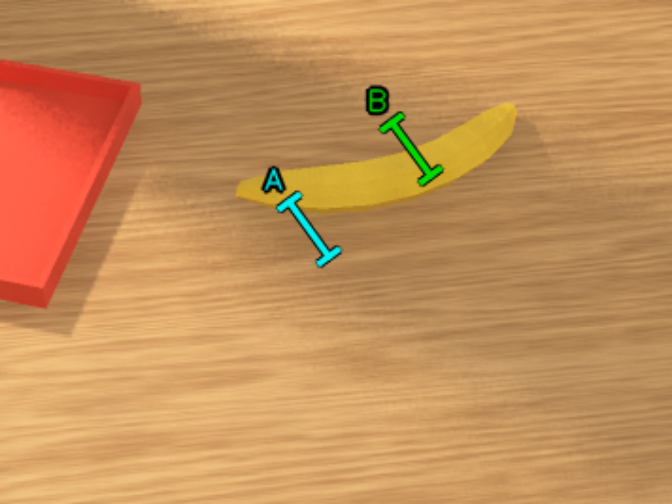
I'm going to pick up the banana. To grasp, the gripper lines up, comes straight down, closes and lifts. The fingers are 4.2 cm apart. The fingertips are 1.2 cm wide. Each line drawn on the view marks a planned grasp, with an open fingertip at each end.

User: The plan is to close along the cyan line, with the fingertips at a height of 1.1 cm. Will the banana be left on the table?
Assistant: Yes
